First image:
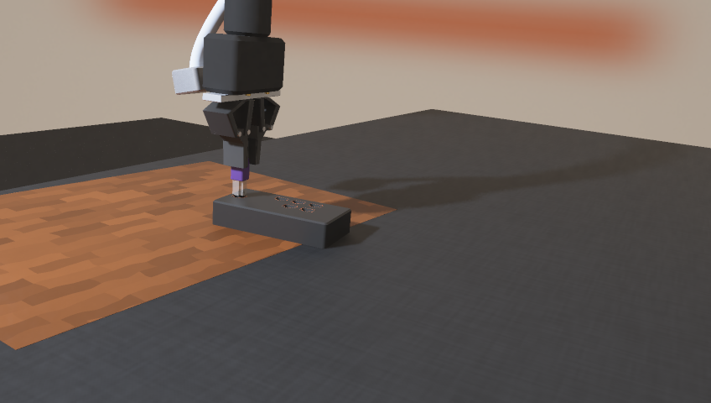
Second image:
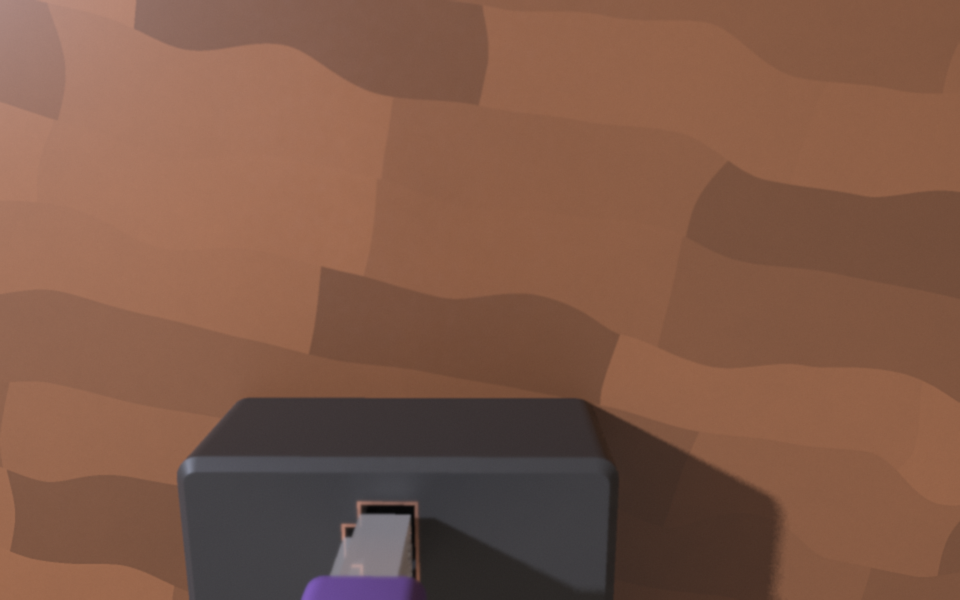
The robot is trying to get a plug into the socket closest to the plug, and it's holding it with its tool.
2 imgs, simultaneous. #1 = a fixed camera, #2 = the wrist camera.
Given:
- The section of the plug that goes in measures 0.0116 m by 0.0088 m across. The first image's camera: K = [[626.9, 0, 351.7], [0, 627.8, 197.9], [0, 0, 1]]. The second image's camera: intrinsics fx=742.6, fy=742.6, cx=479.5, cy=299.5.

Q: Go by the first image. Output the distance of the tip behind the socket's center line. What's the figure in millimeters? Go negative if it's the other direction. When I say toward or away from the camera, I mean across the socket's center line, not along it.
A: -0.1
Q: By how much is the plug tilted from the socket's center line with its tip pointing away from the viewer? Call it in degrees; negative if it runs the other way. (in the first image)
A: +0.4
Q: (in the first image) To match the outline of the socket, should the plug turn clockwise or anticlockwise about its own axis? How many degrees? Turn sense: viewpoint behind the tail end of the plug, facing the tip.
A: 0.0°
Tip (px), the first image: (239, 194)
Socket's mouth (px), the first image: (239, 196)
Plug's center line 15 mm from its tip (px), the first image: (239, 179)
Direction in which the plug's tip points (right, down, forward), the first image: [-0.08, 0.96, 0.27]
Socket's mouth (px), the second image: (388, 545)
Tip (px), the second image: (386, 553)
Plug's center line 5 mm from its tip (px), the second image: (381, 576)
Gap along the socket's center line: 1.8 mm
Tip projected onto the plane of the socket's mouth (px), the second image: (388, 545)
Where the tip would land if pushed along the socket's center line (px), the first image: (239, 196)
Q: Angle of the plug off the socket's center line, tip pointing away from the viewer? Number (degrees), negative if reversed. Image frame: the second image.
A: -0.1
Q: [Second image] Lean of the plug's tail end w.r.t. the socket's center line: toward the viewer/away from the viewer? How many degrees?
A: 0.1° away
